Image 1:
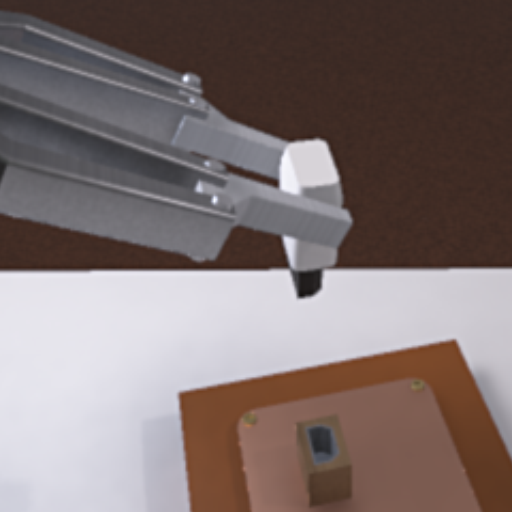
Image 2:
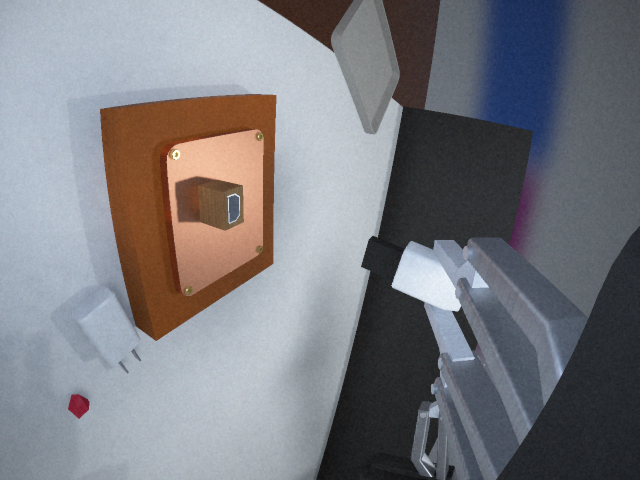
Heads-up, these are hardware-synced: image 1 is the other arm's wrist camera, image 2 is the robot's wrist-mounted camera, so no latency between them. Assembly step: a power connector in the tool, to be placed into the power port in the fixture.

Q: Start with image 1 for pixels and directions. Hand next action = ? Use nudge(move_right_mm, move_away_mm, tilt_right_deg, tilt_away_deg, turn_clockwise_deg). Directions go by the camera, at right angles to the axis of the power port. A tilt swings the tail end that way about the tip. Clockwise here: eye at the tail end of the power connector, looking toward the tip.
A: nudge(3.8, 0.5, -4, 8, 1)
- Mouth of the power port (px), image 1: (323, 443)
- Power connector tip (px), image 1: (305, 278)
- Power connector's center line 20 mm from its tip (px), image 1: (307, 235)
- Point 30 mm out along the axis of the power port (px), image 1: (321, 392)
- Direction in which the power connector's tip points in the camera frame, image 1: [-0.09, 0.69, 0.72]
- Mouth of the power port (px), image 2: (234, 207)
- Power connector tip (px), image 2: (367, 249)
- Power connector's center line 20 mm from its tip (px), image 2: (407, 266)
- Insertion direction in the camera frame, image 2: [-0.86, -0.26, 0.43]
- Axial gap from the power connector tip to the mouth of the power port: 85.9 mm
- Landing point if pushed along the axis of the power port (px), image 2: (229, 209)
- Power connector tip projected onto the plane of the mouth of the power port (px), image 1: (312, 444)
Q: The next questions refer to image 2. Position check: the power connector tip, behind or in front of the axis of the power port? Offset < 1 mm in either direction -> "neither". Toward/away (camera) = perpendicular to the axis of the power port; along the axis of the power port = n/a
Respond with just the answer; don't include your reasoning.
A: In front
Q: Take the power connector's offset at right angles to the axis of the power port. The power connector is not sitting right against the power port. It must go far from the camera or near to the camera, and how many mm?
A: Far from the camera, by 3.5 mm.
